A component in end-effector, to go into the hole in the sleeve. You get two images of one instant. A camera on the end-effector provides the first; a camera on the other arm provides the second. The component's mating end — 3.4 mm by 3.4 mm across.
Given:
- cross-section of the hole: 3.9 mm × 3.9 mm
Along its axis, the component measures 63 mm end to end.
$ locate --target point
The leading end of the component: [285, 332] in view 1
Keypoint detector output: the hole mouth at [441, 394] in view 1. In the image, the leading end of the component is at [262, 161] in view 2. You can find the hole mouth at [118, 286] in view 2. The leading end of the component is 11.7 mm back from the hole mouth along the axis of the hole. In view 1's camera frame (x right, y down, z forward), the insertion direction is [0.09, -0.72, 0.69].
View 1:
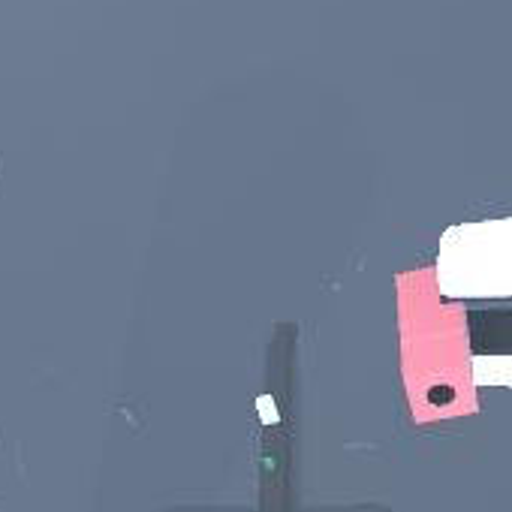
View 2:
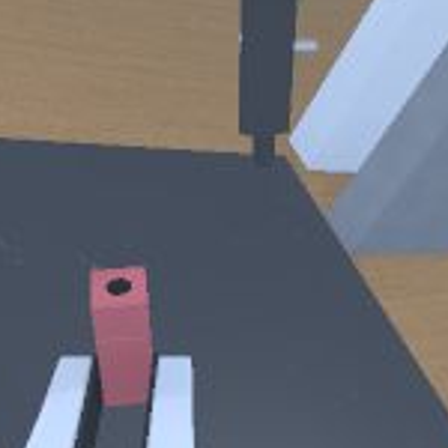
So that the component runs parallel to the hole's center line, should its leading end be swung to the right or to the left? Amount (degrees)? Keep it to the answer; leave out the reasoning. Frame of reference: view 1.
0°
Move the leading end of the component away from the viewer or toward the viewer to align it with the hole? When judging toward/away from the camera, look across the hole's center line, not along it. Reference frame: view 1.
away
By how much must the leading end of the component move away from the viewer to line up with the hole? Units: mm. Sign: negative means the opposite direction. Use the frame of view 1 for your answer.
21.7
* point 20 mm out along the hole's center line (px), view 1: [451, 498]
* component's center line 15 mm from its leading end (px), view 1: [283, 414]
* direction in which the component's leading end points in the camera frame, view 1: [0.09, -0.72, 0.69]
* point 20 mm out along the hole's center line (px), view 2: [107, 183]
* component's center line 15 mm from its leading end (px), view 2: [265, 79]
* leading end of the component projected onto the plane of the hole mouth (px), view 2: [260, 217]
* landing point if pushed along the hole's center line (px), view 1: [286, 275]
